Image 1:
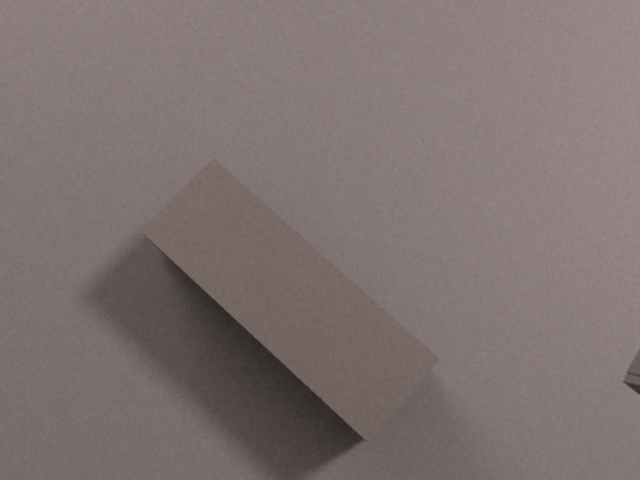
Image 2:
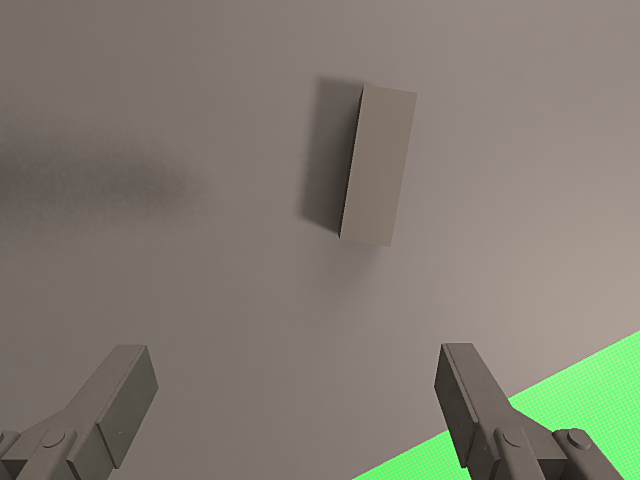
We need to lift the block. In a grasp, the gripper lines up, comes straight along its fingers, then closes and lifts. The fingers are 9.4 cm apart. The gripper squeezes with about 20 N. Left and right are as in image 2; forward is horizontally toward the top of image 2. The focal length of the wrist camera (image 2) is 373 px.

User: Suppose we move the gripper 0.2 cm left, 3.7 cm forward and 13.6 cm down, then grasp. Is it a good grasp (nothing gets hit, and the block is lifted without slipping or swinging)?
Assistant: No.
